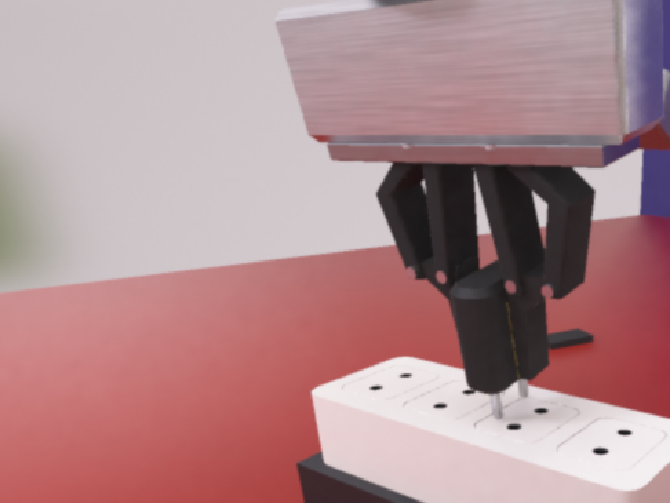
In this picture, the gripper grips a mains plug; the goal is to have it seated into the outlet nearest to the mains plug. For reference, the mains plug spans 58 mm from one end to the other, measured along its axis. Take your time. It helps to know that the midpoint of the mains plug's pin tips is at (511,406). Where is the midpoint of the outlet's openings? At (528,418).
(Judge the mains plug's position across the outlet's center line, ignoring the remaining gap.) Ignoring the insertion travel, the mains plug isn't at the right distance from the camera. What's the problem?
It's too far from the camera.

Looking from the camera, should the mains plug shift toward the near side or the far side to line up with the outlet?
Near side

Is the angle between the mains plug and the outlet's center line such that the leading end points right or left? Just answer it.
Right

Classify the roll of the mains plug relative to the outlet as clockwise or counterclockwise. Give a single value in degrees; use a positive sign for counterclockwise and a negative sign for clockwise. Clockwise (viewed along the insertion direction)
+2

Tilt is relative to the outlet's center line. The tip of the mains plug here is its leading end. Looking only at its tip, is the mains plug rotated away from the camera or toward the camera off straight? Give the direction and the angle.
Away from the camera, 7°

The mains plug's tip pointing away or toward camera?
away
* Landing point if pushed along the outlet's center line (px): (511,412)
